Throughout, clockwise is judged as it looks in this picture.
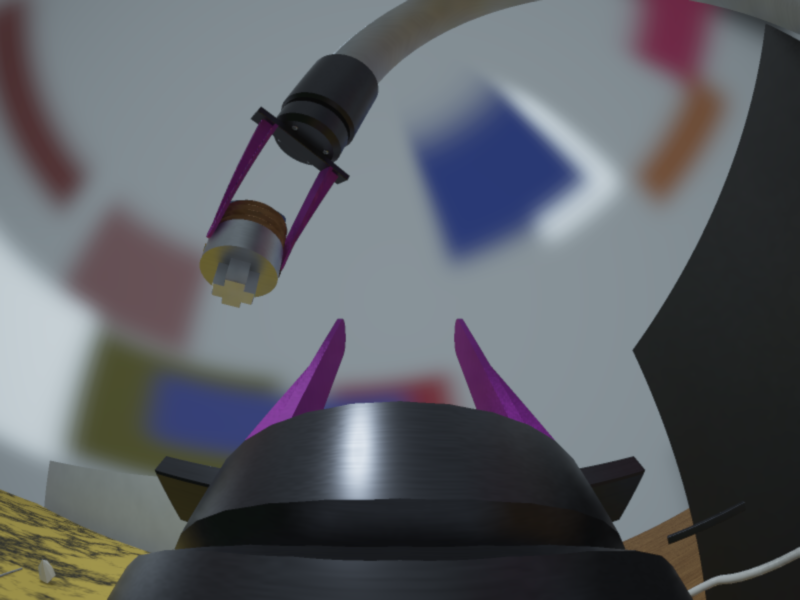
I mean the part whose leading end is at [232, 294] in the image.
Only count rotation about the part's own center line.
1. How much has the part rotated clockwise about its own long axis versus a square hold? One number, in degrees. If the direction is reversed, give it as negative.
-20.2

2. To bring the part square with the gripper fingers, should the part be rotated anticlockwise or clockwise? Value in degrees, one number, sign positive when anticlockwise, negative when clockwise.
-20.2
